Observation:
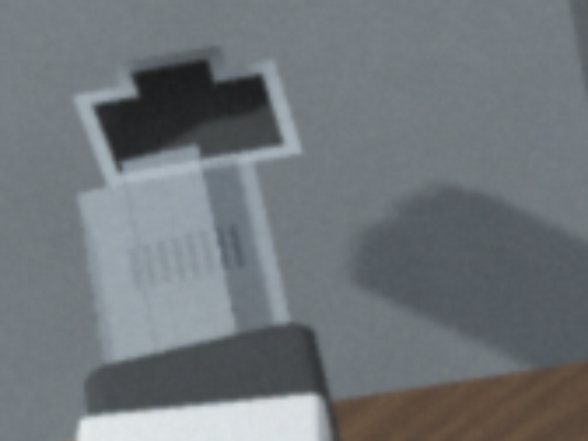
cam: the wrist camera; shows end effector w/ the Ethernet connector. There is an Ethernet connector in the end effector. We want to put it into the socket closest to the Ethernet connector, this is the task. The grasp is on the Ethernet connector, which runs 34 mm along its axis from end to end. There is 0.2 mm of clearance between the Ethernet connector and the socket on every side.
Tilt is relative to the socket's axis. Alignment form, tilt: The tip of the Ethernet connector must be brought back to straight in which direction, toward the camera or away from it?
The tip must be brought back 5° away from the camera.
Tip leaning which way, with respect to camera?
Toward the camera.
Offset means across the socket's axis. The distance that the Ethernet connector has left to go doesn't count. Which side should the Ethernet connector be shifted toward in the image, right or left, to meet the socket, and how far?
Right, 1.0 mm
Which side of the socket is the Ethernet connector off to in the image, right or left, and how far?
Left, 1.0 mm
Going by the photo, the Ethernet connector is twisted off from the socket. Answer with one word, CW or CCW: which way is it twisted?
CW
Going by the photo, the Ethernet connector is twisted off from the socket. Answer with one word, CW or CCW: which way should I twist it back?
CCW
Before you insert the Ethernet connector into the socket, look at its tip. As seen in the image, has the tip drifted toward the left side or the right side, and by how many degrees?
The left side, 10 degrees
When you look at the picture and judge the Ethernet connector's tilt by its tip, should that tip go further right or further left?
The tip should go further right.
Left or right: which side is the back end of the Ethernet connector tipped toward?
Right
